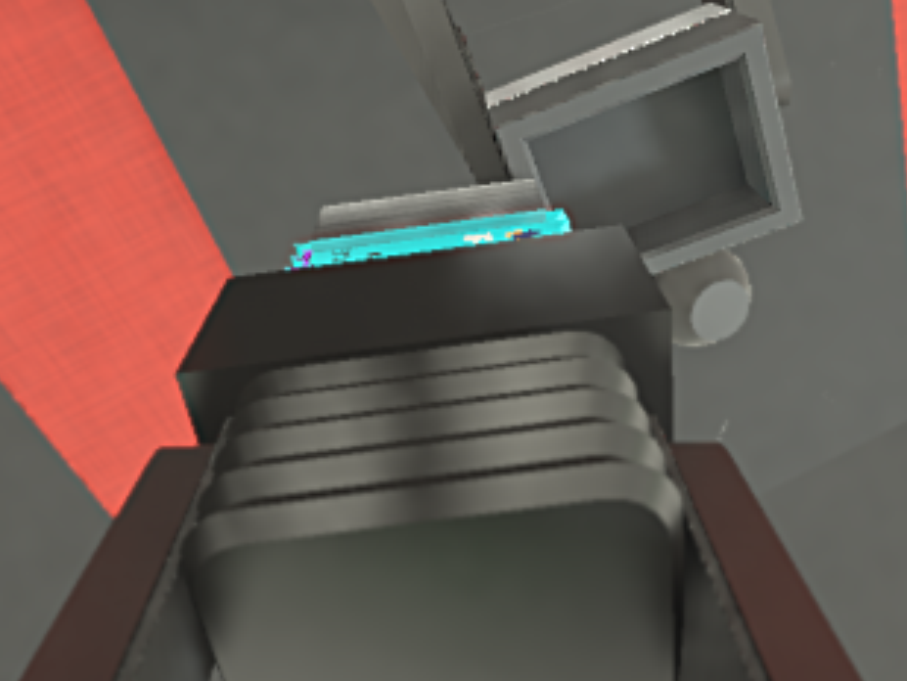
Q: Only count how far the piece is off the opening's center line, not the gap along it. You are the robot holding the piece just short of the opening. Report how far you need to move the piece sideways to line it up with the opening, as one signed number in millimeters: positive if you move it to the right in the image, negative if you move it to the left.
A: +34.1 mm
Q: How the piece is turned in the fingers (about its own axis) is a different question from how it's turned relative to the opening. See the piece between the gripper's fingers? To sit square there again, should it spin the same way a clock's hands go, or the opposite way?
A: It should spin the same way as a clock's hands, by 8°.
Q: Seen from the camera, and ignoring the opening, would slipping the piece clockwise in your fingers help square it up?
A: Yes
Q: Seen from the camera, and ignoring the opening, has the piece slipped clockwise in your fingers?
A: No
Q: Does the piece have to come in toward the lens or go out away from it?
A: in
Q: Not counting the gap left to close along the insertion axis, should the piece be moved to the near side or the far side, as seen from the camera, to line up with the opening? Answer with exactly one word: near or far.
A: near
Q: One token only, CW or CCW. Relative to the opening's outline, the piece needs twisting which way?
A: CCW
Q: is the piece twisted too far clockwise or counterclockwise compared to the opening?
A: clockwise
